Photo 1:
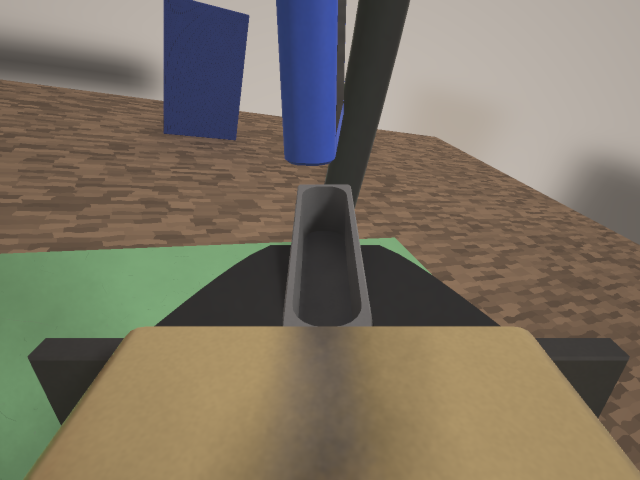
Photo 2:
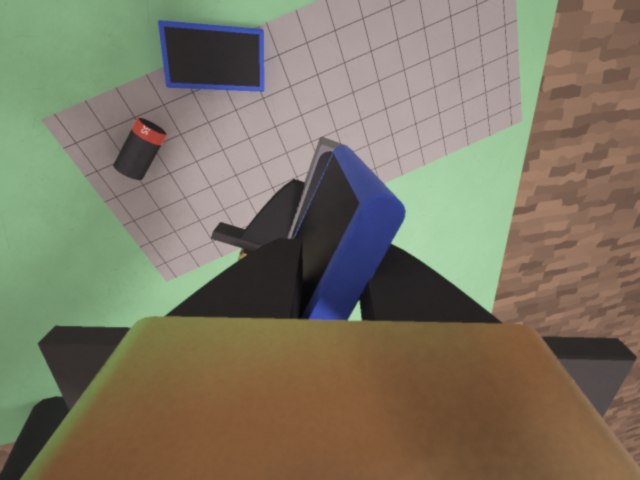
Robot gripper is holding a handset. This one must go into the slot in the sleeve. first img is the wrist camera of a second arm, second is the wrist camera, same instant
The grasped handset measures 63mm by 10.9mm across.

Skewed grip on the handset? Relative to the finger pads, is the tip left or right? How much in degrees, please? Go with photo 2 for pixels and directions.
3 degrees left
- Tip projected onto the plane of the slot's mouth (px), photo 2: (320, 185)
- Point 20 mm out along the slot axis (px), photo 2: (316, 216)
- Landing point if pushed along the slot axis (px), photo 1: (320, 215)
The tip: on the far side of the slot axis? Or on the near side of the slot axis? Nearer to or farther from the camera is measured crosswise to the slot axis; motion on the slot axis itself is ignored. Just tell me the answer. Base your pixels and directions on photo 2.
Near side
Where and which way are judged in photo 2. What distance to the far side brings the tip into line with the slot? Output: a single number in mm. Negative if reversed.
12.3
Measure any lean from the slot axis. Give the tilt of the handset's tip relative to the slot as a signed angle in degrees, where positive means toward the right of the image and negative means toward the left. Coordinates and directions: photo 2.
-2°
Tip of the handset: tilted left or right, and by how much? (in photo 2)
Left by 2°
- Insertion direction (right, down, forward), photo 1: [0.00, 0.82, 0.57]
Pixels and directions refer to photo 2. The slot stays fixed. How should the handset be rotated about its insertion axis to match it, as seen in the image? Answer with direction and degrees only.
counterclockwise 5 degrees
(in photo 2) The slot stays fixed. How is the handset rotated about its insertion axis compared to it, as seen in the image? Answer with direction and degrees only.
clockwise 5 degrees
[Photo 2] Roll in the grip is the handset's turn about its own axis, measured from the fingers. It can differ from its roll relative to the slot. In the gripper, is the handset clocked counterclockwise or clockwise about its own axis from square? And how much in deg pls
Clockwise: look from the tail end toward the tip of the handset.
24 degrees clockwise
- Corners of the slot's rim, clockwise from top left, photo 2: (322, 148), (348, 157), (310, 252), (287, 245)
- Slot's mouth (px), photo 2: (316, 204)
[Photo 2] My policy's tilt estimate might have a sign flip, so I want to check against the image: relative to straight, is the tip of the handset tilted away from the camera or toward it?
The tip is tilted away from the camera.
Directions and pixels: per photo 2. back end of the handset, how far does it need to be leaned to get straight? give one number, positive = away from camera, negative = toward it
+6°
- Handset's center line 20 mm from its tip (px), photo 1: (320, 52)
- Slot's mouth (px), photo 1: (325, 237)
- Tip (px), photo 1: (320, 133)
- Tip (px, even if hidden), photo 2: (321, 200)
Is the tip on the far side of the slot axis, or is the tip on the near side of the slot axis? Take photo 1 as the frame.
Far side
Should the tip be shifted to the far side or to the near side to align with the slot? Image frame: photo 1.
Near side
